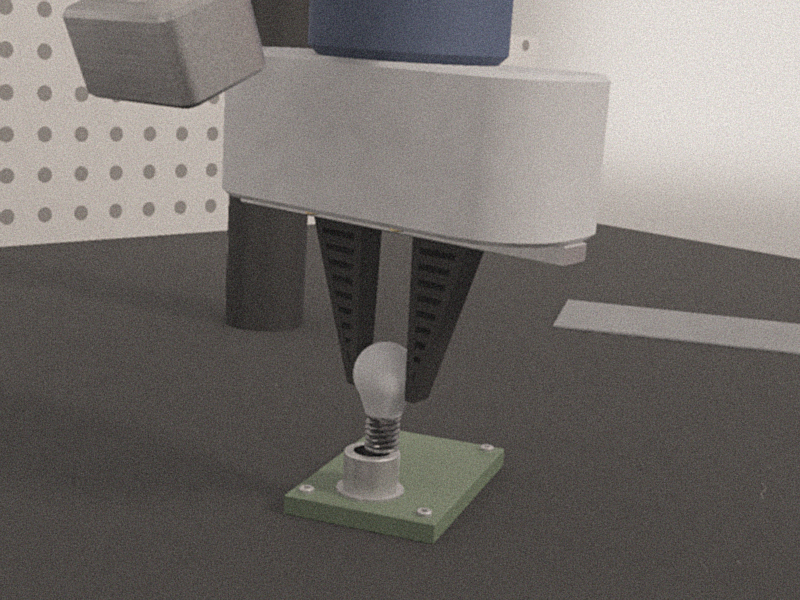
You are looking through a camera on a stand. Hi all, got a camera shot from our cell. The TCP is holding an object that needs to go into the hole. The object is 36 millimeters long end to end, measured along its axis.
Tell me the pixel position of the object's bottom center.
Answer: (381, 448)
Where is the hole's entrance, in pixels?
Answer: (372, 450)
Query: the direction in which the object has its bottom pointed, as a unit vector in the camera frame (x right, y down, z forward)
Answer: [-0.06, 0.98, 0.17]
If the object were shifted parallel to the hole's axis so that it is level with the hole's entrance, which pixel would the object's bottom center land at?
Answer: (381, 454)
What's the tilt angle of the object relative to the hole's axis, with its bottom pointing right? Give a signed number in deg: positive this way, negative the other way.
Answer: 0
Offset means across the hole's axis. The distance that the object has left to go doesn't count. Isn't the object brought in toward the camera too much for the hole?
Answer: Yes
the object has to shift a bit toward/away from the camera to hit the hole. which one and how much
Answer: away, 4 mm
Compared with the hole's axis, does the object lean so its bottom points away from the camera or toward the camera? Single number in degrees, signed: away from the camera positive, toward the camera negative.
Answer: -2
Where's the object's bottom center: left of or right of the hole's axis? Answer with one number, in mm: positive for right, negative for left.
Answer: 3
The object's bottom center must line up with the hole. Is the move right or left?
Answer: Left
